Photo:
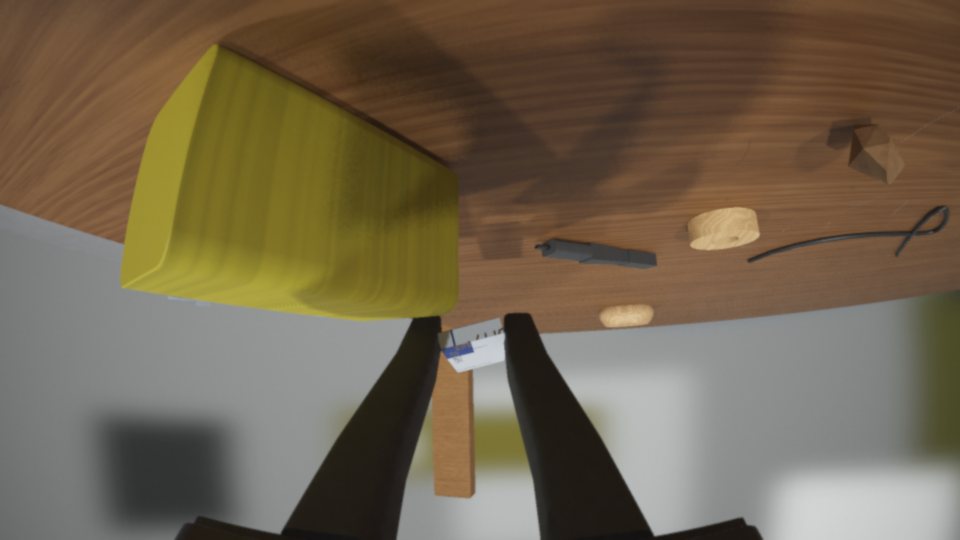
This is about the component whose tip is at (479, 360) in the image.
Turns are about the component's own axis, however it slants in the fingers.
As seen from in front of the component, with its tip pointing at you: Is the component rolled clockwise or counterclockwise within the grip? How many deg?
13.6° clockwise

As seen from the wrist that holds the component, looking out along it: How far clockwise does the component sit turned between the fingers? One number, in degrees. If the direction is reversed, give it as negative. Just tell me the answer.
-13.6

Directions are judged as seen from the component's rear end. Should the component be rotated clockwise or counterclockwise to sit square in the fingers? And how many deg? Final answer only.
13.6° clockwise

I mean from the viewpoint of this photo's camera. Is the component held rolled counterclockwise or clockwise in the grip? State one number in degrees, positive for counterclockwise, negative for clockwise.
+13.6
